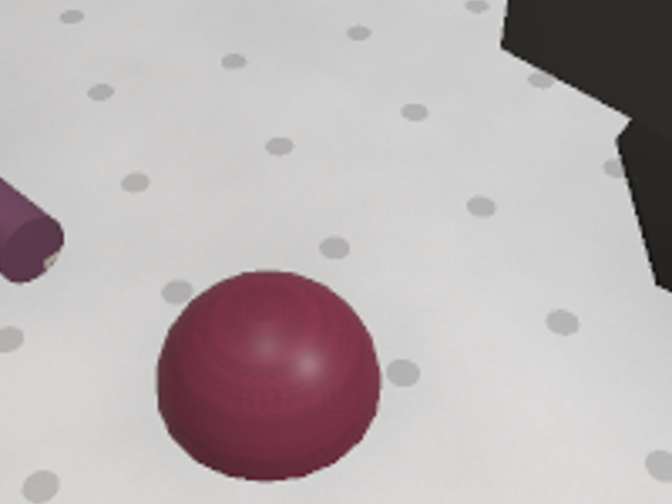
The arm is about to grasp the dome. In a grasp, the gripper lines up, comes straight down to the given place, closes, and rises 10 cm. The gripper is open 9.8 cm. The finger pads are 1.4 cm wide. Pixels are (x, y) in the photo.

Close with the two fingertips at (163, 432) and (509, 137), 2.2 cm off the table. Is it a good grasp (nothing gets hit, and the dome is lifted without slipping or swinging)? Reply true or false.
false
